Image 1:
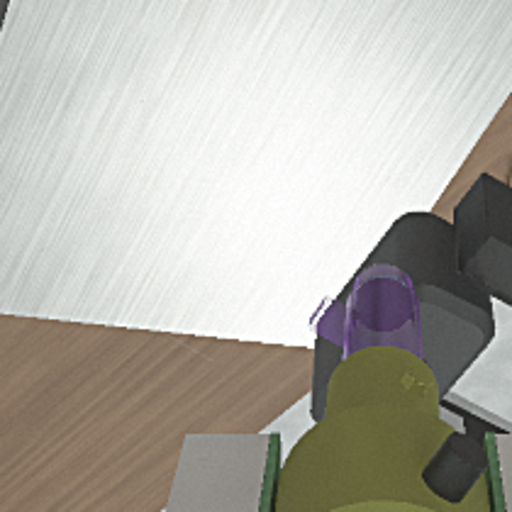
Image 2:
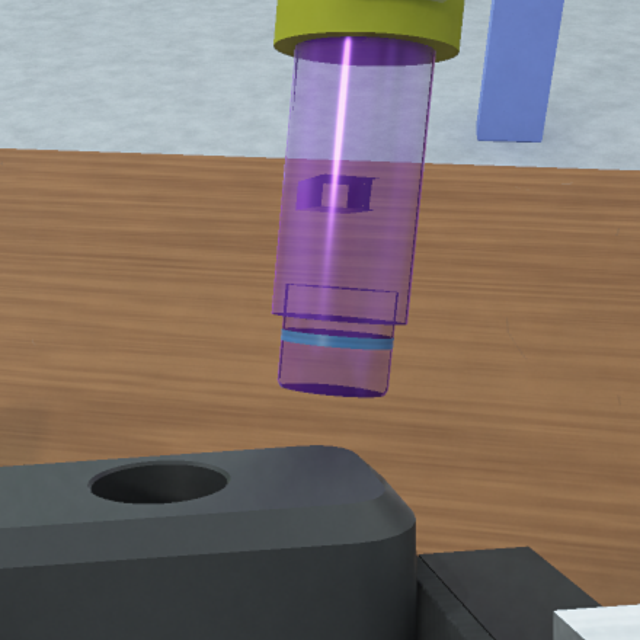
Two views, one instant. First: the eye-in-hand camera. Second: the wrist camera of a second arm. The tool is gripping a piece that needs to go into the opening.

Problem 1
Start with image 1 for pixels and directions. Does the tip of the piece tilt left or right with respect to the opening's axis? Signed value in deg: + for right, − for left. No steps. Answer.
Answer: 0
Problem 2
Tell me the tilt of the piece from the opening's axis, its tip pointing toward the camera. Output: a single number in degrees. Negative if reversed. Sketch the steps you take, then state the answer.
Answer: If it were straight, the piece would be seen about 39° from end-on
It's seen about 29° from end-on
Its back end leans 39 - 29 = 10° toward the camera, so its tip points away from the camera
Final answer: -10
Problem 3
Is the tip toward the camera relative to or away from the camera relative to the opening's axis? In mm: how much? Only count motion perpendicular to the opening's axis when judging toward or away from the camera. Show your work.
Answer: Image 1: tip at (383, 289), opening at (400, 375)
Image 2: tip at (331, 390), opening at (158, 480)
Let g be the gap along the axis, d the offset away from image 1's camera, and s the offset to the right in image 1
s ≈ -2.9 mm
In image 1 it looks -15.2 mm out along the axis: 0.68 g + 0.73 d + 0.01 s = -15.2
In image 2 it looks 8.0 mm out along the axis: 0.95 g - 0.18 d - 0.24 s = 8.0
Solving: g = 3.2 mm, d = -23.8 mm
Final answer: Toward, 23.8 mm
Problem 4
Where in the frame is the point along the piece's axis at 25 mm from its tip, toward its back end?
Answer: (383, 366)
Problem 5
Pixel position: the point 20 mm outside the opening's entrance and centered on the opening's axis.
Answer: (402, 454)
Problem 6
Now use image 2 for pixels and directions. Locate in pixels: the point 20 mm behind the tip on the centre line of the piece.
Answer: (351, 185)
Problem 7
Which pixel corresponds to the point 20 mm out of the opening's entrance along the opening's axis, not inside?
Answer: (145, 248)
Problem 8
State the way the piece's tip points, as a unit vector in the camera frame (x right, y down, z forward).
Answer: [-0.07, 0.99, 0.13]
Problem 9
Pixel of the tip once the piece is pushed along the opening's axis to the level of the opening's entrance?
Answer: (332, 421)
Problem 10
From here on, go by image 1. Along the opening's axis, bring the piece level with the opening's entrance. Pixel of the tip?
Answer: (383, 277)
